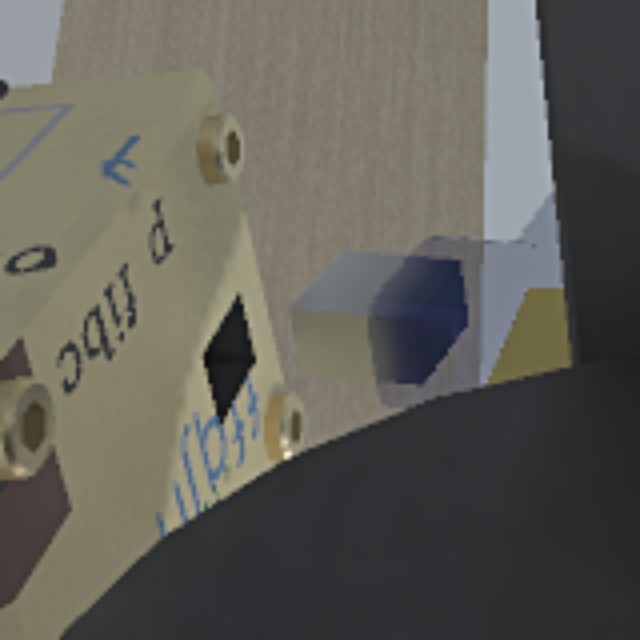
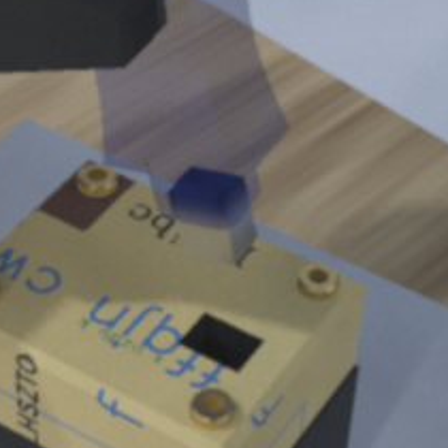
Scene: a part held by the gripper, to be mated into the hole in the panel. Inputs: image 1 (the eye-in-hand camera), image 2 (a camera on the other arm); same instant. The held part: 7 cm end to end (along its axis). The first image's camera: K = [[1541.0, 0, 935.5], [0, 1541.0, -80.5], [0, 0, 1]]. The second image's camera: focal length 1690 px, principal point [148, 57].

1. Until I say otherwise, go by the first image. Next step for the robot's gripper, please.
Swing the part's tail end 10° toward the top of the picture and 11° further from the camera, pivoting on its tip. Move the part 0.32 cm toward the bottom of the picture and 0.78 cm further from the camera. Then guide it straight in.
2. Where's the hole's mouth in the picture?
[230, 357]
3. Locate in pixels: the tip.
[320, 310]
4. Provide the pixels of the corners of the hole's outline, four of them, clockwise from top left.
[240, 290], [256, 360], [220, 428], [201, 354]
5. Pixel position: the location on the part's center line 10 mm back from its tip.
[431, 320]
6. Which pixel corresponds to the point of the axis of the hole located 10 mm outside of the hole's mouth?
[345, 346]
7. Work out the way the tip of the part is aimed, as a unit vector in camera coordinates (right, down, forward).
[-0.99, -0.05, 0.14]
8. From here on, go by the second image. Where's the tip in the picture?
[220, 246]
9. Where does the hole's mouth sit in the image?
[221, 341]
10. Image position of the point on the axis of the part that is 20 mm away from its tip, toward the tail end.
[192, 131]
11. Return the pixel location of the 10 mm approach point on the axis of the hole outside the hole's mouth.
[224, 291]
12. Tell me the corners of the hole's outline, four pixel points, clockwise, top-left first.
[205, 311], [265, 340], [237, 373], [176, 343]
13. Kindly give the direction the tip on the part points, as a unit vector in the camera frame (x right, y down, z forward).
[0.21, 0.83, 0.51]
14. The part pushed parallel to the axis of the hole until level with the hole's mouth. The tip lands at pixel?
[216, 299]
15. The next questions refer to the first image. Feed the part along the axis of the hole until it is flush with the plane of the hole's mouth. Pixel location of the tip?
[194, 323]
